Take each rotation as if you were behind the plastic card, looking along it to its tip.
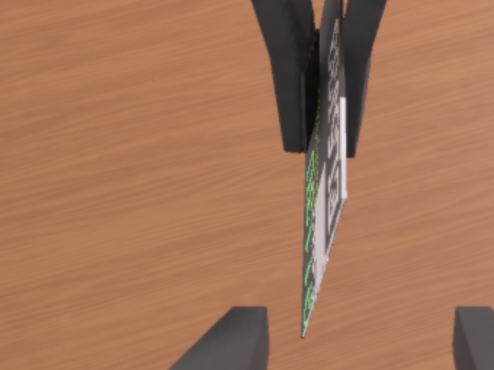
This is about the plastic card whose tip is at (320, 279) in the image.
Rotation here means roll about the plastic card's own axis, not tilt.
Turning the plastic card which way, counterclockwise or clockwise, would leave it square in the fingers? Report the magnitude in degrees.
11° clockwise
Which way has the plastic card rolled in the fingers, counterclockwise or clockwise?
Counterclockwise
